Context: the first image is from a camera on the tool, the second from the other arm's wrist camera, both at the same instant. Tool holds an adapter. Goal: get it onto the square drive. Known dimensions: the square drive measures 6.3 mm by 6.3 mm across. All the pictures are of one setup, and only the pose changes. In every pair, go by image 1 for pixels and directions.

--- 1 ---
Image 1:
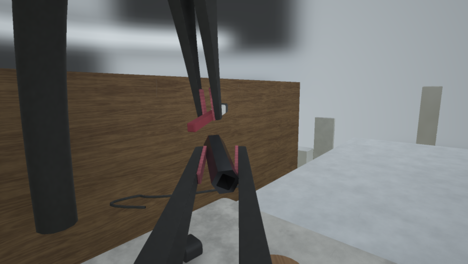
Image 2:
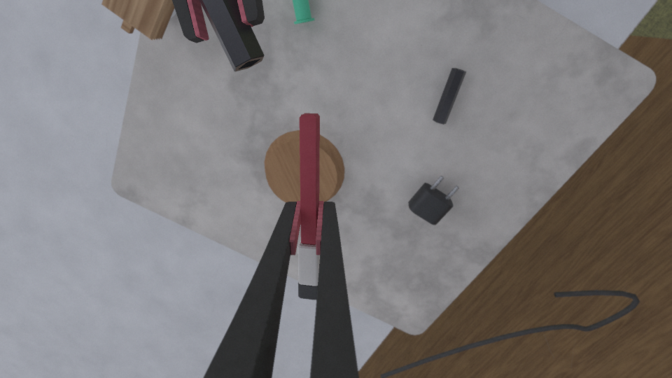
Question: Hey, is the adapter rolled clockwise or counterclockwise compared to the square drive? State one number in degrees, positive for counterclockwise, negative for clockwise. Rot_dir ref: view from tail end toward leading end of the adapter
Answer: -29

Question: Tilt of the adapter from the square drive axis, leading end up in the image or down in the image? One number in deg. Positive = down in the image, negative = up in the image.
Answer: -2

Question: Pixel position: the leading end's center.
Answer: [213, 143]

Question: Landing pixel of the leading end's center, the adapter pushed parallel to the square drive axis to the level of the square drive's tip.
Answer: [222, 135]

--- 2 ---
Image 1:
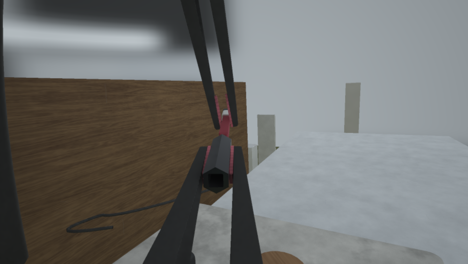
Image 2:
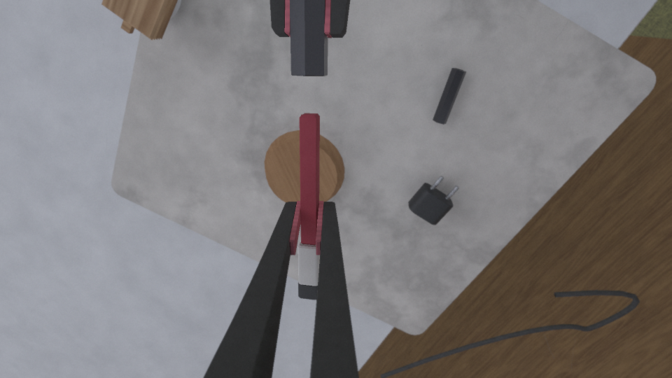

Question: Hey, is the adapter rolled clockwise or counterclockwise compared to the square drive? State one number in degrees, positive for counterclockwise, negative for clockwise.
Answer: 0

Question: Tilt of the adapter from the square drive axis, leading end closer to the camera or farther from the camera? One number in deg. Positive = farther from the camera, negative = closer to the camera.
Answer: 0

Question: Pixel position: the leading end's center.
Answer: [222, 143]

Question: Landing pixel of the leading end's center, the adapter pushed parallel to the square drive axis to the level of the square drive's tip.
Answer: [223, 137]

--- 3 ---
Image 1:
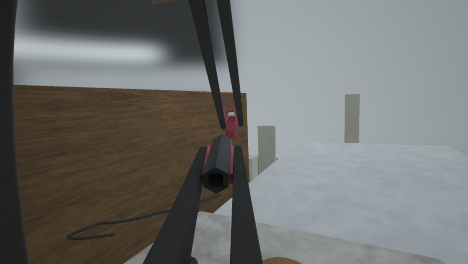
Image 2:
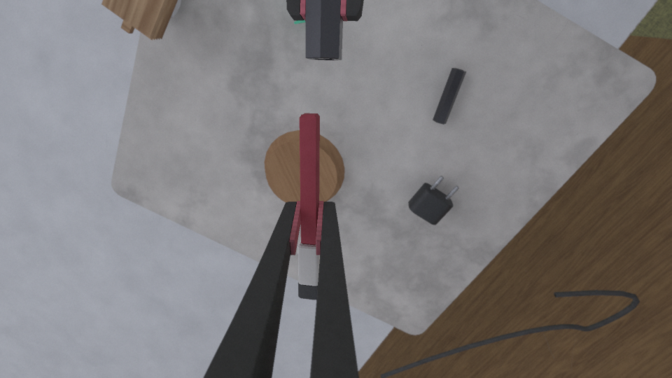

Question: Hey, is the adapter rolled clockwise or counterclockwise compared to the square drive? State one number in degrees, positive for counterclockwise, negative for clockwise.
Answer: 0

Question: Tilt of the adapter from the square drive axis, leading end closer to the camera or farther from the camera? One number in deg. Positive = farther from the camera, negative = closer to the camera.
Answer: -3

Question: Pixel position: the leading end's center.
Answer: [222, 143]

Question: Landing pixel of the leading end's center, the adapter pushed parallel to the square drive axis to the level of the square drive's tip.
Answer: [223, 136]

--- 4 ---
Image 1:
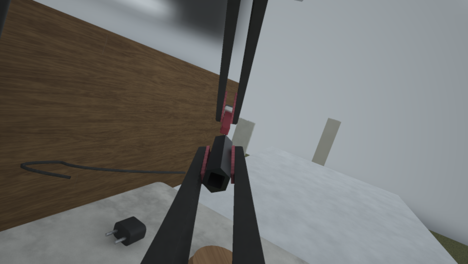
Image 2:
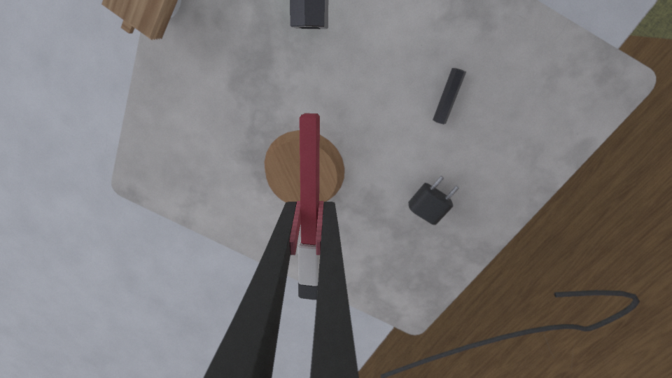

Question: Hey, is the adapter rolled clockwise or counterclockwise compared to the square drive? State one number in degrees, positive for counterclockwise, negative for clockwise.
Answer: 0

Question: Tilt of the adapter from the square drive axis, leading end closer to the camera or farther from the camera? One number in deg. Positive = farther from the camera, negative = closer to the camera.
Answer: 0

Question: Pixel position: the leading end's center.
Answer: [222, 143]

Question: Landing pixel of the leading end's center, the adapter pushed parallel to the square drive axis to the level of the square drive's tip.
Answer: [224, 130]

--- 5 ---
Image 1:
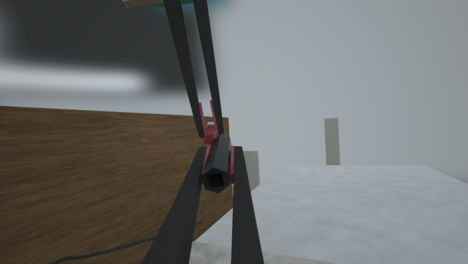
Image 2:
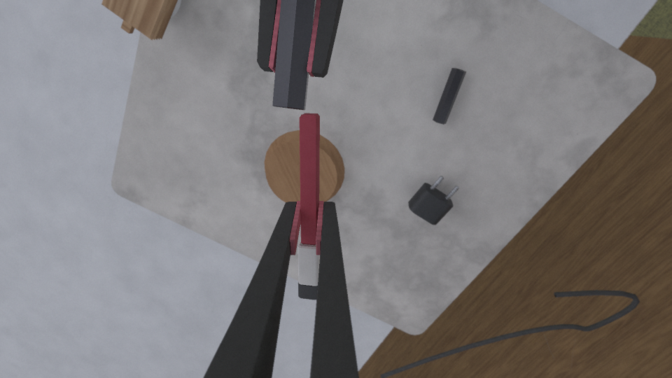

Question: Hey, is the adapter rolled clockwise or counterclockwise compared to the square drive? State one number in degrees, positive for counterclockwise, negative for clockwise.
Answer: 9

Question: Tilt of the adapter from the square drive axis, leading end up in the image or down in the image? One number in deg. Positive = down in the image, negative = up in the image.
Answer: -9

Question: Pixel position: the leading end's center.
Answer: [222, 143]

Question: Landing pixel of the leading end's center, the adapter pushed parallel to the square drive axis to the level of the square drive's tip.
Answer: [222, 143]

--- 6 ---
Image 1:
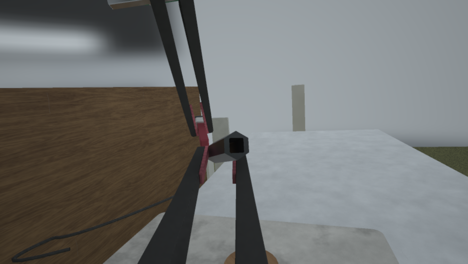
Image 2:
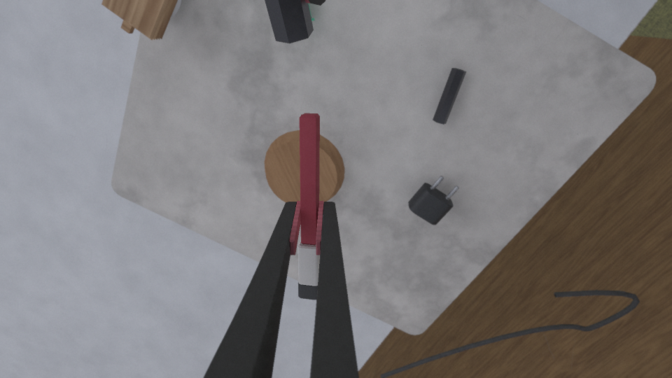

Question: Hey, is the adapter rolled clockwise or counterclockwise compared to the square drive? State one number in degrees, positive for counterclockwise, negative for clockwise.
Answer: -4

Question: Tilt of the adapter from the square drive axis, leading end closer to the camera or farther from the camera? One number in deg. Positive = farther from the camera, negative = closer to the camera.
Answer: 22

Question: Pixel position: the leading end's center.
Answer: [214, 152]

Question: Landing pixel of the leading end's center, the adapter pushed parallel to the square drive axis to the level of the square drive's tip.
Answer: [210, 140]
